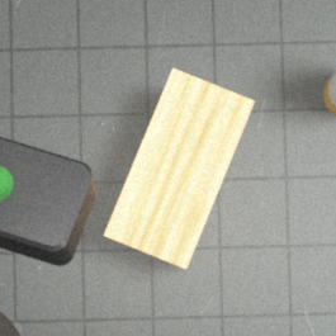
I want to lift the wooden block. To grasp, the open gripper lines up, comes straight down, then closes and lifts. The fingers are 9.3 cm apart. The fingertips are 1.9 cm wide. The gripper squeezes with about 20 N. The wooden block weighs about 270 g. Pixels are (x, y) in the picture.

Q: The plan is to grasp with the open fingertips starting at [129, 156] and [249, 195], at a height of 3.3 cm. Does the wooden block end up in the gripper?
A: Yes
